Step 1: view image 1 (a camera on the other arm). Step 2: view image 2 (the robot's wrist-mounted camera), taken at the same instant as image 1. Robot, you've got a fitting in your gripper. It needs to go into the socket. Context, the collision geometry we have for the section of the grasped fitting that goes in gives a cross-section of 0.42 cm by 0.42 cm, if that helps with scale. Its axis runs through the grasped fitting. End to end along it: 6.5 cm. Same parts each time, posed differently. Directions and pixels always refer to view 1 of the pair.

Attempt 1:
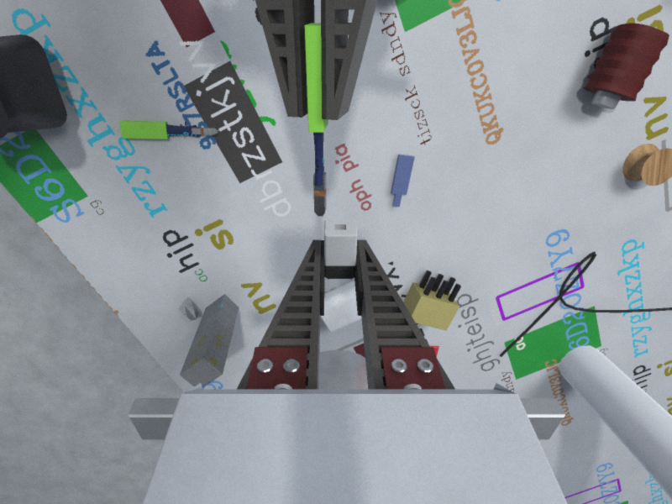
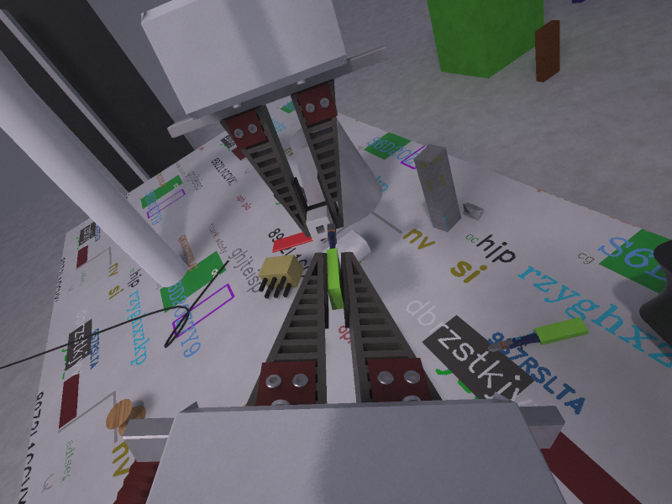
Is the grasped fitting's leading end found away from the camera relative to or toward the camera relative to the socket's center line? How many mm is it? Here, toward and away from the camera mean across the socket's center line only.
5.3 mm toward
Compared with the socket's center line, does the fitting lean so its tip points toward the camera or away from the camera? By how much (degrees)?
0.0°
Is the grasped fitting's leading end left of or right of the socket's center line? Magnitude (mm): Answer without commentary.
8.2 mm left
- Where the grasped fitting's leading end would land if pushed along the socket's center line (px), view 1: [320, 233]

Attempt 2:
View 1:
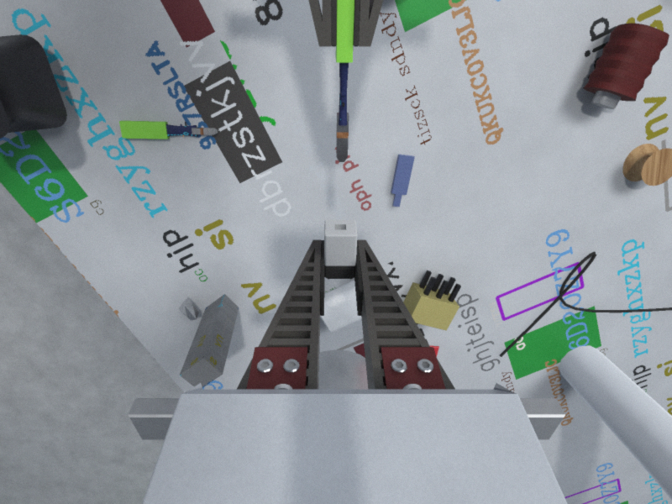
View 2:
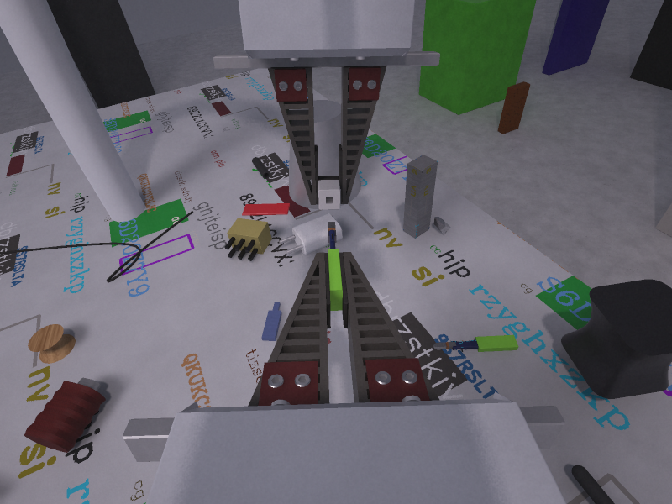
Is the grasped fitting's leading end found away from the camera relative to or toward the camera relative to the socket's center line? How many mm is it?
0.0 mm
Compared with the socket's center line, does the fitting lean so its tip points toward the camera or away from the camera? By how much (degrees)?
0.0°
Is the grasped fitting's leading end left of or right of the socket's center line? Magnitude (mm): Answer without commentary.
0.0 mm
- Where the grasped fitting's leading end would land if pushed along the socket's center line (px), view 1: [340, 227]

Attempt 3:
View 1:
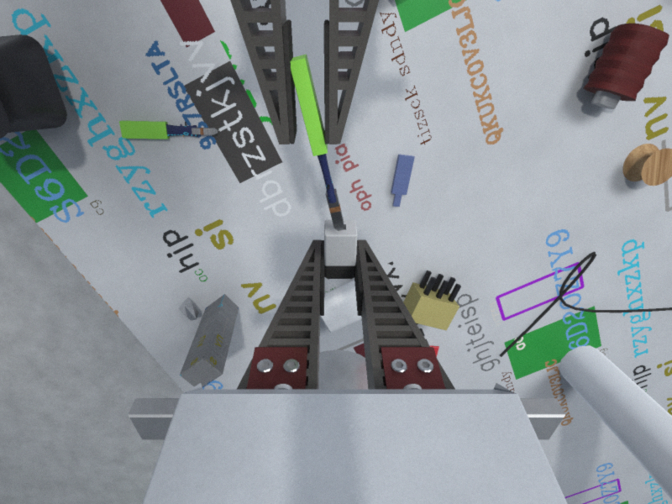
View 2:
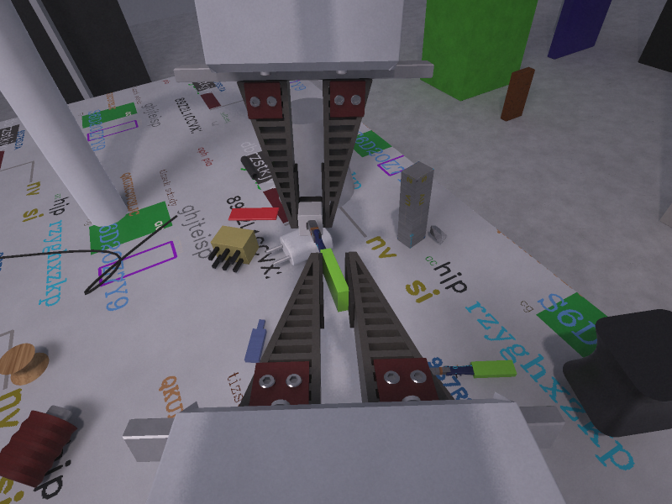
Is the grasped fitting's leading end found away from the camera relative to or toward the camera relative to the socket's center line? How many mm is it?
3.4 mm toward
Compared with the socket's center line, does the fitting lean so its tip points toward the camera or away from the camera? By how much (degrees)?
0.0°
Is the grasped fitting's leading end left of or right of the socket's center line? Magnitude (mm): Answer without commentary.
0.1 mm left
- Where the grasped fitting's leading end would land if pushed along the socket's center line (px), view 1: [340, 231]

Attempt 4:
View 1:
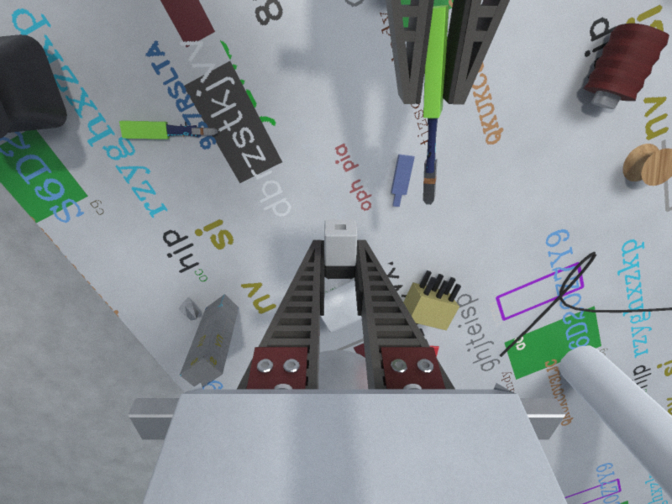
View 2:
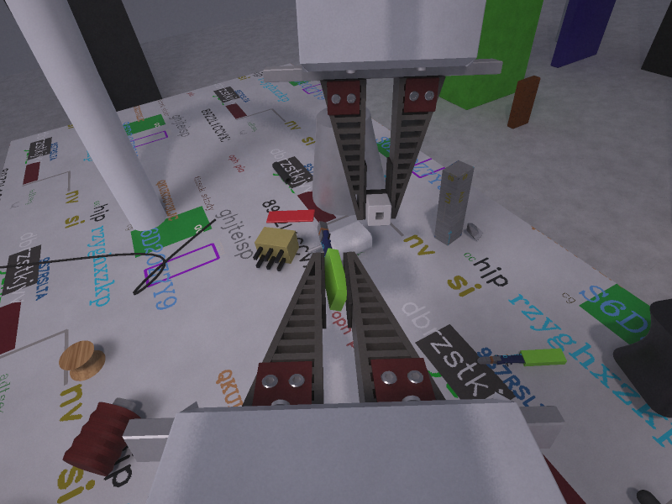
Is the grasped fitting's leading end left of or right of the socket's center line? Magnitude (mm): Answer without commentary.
34.9 mm right
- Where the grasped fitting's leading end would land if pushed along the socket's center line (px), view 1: [424, 232]

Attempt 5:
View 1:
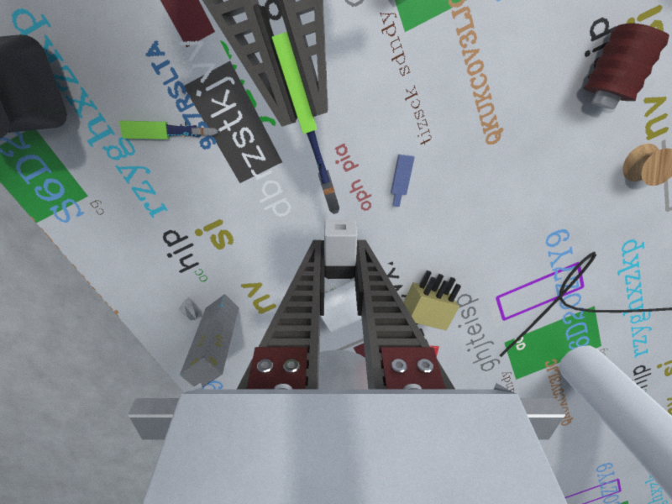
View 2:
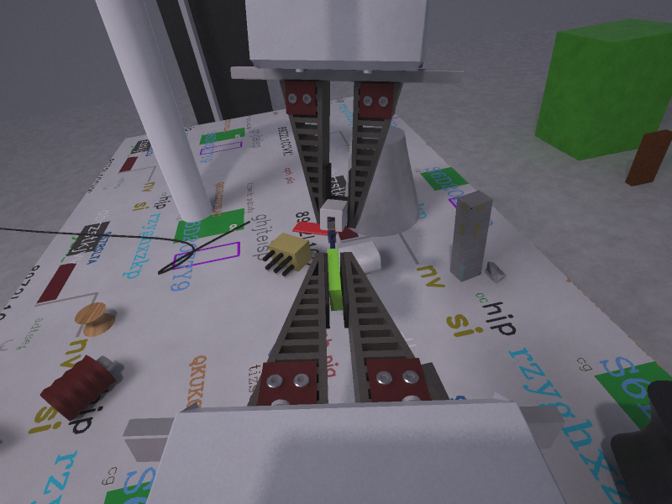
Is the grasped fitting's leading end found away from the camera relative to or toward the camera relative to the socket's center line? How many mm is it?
2.5 mm toward
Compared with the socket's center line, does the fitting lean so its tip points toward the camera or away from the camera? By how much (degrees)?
4.0° toward
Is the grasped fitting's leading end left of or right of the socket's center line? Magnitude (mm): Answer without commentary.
2.0 mm left
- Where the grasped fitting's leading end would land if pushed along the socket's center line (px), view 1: [335, 229]
